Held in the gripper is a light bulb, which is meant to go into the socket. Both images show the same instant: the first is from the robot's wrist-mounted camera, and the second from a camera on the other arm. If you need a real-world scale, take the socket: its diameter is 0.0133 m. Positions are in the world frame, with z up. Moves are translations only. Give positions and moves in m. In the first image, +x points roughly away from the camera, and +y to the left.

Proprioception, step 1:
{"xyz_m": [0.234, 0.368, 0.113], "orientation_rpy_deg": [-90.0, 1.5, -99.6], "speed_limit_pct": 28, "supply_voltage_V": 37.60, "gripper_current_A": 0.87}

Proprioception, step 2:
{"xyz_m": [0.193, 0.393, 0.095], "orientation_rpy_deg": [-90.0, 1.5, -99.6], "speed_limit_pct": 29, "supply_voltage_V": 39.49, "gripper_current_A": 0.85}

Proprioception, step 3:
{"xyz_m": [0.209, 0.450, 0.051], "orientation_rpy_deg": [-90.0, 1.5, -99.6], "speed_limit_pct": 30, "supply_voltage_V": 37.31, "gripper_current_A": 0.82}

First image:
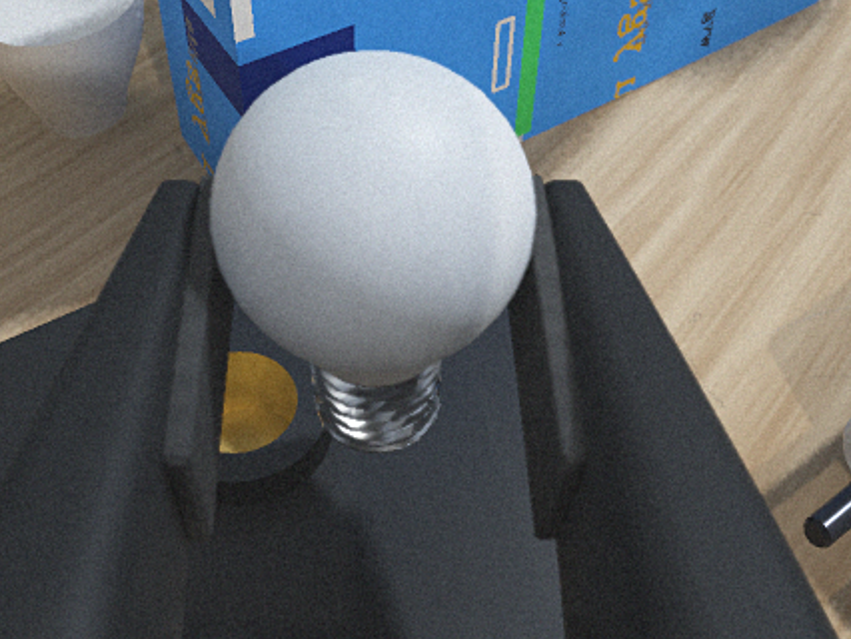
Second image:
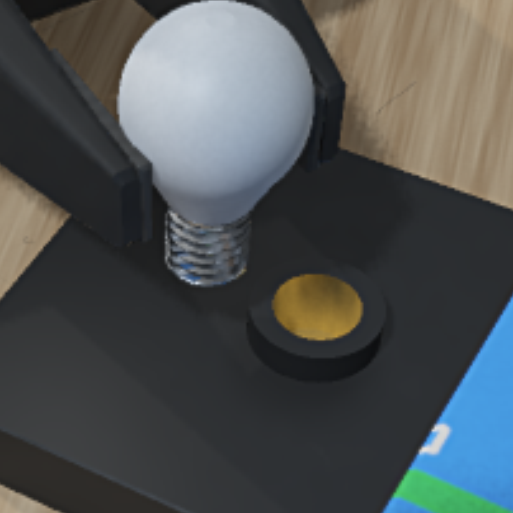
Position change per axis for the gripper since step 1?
[-0.025, 0.082, -0.062]
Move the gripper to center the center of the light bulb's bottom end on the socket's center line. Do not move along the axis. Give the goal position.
[0.219, 0.464, 0.051]
